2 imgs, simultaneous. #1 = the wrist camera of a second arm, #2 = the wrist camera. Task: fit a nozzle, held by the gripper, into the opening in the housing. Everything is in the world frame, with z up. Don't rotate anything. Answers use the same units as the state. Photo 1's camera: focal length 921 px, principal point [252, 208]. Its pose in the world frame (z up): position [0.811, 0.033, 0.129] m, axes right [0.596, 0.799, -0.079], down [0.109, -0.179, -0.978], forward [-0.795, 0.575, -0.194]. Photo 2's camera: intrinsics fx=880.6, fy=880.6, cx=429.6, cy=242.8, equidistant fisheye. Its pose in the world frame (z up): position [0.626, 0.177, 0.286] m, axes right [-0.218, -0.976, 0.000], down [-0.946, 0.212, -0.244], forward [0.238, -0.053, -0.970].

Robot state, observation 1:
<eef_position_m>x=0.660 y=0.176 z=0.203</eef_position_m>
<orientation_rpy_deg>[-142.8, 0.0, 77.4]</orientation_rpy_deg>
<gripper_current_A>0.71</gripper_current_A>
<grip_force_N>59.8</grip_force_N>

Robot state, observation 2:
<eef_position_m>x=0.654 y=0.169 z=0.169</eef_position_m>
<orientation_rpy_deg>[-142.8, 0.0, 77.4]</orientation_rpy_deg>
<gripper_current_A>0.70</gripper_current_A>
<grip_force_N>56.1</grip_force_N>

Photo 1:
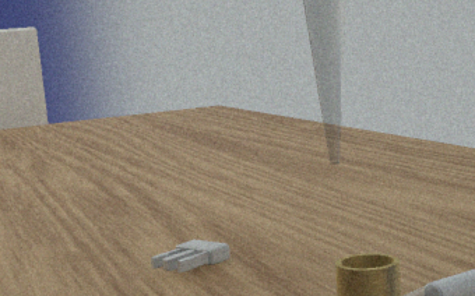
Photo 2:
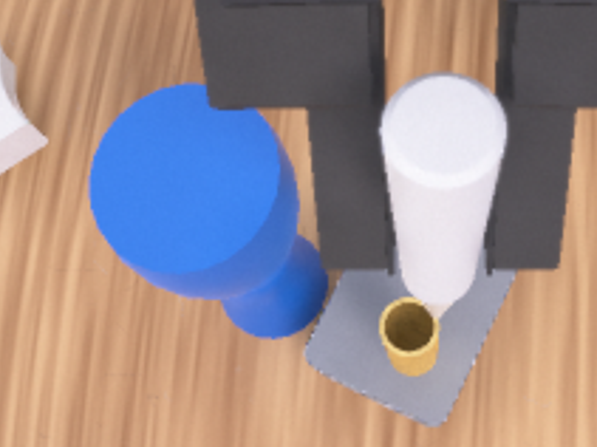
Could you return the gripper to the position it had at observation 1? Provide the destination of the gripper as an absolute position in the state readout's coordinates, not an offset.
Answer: x=0.660 y=0.176 z=0.203

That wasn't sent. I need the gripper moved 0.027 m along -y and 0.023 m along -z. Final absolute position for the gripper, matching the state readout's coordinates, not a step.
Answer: x=0.654 y=0.142 z=0.146

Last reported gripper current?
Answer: 0.70 A

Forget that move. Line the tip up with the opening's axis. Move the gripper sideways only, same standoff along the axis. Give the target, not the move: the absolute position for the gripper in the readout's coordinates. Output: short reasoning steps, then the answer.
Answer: Now at x=0.654 y=0.169 z=0.169
Move by x=0.002 y=0.006 z=0.000
x: 0.654 + 0.002 = 0.656
y: 0.169 + 0.006 = 0.175
z: 0.169 + 0.000 = 0.169
Answer: x=0.656 y=0.175 z=0.169
